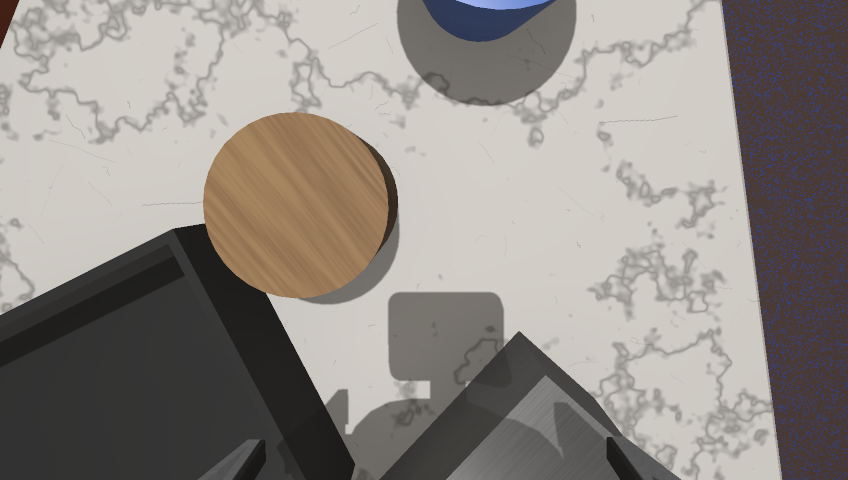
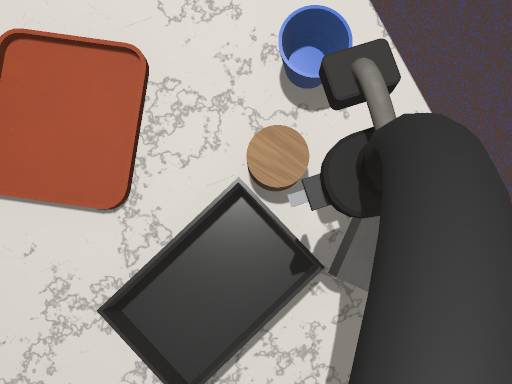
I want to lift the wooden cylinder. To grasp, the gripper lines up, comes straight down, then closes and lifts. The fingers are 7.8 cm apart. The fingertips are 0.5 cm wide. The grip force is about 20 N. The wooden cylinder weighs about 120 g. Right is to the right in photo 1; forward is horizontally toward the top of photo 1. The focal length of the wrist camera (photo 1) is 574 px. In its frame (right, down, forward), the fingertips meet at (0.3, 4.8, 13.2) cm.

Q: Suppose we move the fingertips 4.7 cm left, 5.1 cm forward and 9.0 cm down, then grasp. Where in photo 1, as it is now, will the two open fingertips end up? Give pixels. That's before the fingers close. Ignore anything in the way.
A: (208, 209) and (413, 206)

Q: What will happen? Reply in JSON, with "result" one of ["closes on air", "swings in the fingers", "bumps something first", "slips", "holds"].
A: {"result": "holds"}
